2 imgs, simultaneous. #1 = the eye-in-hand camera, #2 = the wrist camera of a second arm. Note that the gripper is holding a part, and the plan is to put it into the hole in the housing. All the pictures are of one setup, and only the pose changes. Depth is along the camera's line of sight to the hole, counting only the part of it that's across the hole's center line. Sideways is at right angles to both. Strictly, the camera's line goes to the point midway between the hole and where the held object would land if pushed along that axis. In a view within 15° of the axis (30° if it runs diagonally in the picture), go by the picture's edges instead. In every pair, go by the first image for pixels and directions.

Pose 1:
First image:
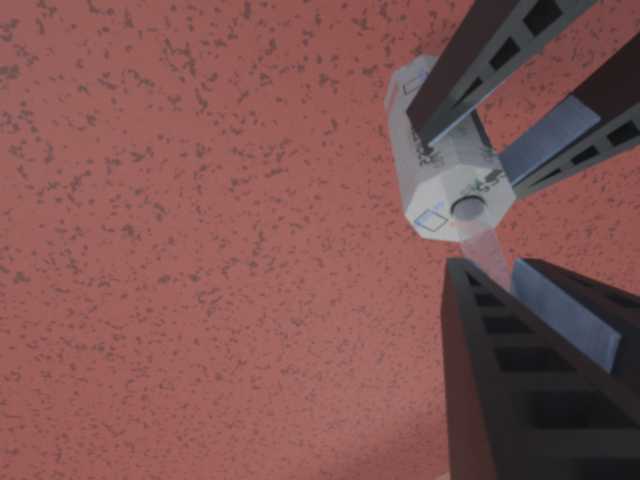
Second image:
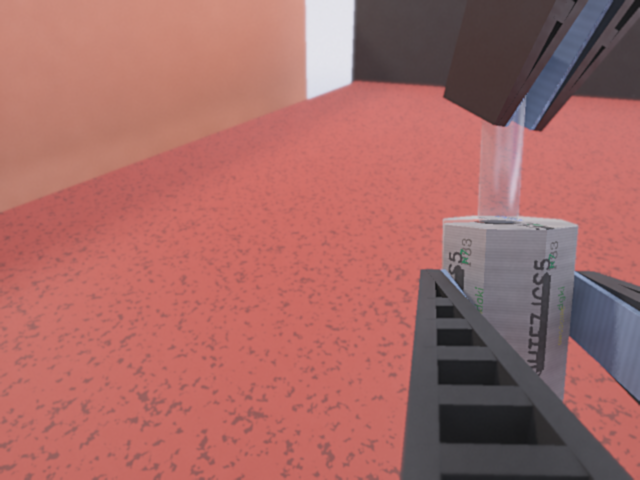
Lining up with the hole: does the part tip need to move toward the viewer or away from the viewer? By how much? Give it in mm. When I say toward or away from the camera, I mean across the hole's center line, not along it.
0.0 mm

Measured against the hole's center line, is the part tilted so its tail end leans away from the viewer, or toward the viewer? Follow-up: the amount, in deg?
0.0°
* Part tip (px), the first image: [468, 209]
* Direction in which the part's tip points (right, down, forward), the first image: [0.00, -0.76, 0.65]

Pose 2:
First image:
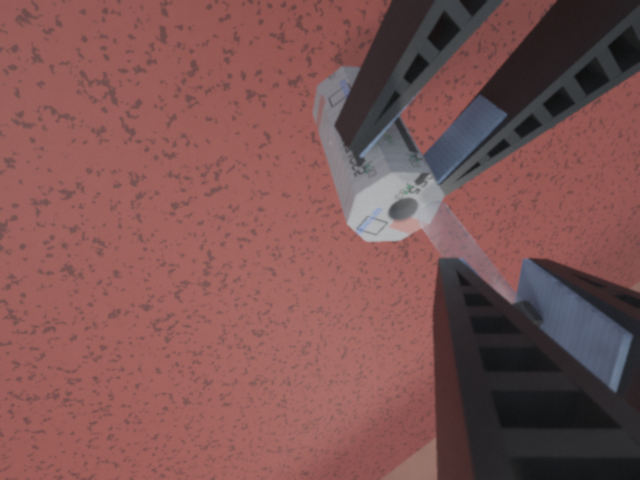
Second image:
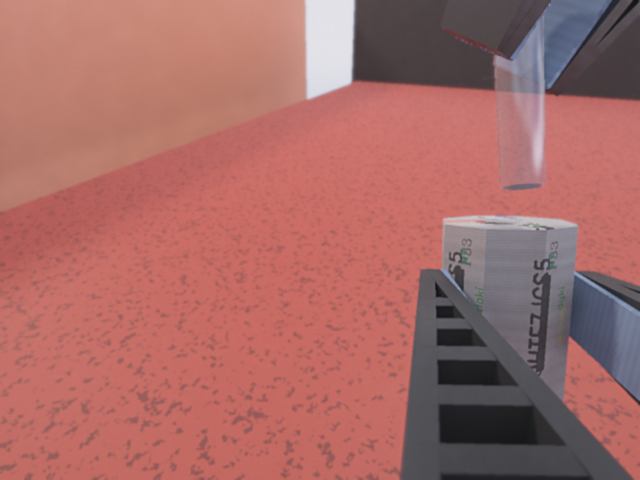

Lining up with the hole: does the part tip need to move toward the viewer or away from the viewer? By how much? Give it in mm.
4.5 mm away

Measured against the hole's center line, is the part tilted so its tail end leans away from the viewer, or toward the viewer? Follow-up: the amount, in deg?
4.9° away
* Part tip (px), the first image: [430, 211]
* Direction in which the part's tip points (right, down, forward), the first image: [-0.34, -0.72, 0.60]
